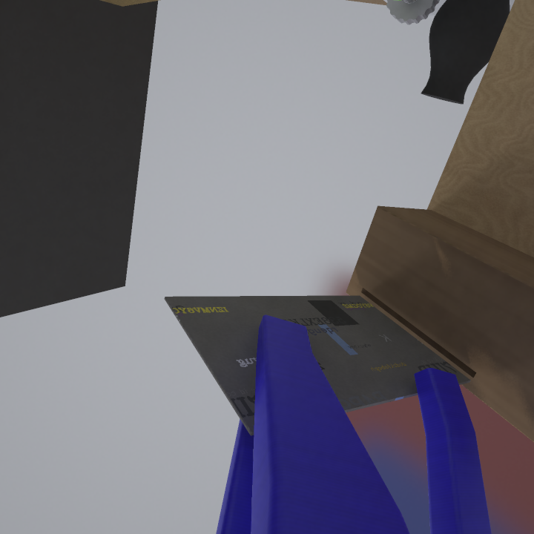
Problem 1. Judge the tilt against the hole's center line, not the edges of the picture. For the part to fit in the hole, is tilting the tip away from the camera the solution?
No

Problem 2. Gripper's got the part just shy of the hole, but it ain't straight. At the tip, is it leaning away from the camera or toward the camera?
Away

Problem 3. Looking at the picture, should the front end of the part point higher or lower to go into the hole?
higher

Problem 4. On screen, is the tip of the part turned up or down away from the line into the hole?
down

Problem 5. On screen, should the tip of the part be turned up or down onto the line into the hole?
up

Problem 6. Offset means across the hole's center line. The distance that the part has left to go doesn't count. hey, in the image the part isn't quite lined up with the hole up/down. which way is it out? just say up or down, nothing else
down

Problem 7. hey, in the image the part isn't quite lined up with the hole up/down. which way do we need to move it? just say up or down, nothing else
up
